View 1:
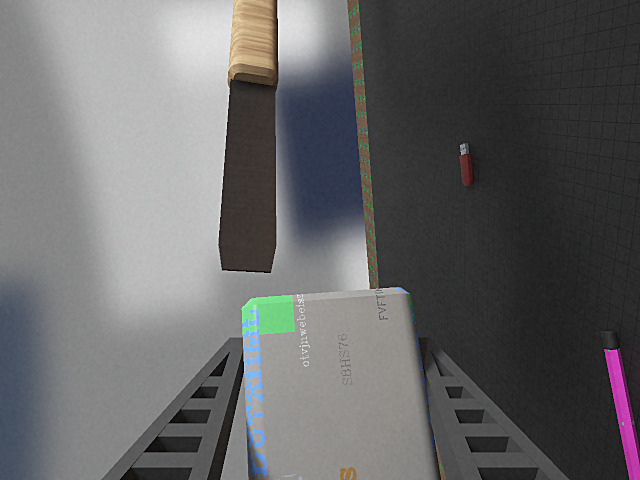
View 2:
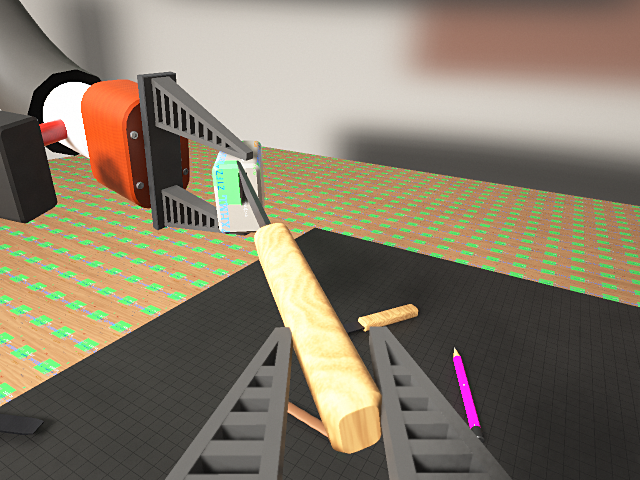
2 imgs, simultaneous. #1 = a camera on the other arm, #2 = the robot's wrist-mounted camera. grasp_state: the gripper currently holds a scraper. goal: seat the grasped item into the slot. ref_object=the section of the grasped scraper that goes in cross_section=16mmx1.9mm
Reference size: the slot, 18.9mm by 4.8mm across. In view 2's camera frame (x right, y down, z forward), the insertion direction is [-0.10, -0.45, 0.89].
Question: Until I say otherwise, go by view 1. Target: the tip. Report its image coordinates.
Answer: [246, 270]

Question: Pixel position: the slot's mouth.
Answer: [296, 304]

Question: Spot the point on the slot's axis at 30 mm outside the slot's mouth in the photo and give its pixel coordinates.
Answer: [288, 201]

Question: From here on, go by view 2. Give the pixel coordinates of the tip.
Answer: [240, 172]

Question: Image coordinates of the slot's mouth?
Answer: [243, 189]

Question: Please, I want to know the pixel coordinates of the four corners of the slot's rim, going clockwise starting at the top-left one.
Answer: [237, 172], [246, 172], [249, 205], [240, 205]

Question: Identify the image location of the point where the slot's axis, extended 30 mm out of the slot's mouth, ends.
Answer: [240, 210]

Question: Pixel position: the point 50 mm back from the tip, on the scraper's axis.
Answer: [259, 214]

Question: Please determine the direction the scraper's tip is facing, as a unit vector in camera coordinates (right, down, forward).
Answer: [-0.32, -0.48, 0.82]

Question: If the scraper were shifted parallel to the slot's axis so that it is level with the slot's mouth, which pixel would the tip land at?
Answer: [241, 166]

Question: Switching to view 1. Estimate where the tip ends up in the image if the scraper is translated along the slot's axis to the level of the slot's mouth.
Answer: [248, 308]

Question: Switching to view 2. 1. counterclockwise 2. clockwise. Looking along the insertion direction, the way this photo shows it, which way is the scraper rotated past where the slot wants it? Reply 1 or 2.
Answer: 1

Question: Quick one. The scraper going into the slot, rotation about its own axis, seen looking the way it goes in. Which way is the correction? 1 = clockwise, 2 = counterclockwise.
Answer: 1

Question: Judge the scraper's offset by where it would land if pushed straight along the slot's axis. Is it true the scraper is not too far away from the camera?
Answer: Yes

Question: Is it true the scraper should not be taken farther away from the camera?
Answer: No

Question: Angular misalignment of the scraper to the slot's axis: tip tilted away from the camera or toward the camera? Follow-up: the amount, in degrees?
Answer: 0 deg

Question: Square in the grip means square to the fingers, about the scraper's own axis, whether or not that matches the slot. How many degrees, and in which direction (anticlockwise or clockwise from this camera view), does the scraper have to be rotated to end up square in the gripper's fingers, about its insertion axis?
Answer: 8°, clockwise

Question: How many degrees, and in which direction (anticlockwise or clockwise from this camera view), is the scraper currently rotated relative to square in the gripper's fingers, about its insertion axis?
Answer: 8°, anticlockwise

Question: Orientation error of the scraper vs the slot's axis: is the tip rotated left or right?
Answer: left

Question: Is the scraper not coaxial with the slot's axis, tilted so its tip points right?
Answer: no

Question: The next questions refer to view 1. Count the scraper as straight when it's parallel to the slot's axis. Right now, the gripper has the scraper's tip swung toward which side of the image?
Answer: Left

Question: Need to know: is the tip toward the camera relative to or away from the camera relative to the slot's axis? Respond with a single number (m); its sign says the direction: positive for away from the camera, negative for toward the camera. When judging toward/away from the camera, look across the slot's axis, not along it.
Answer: -0.0005
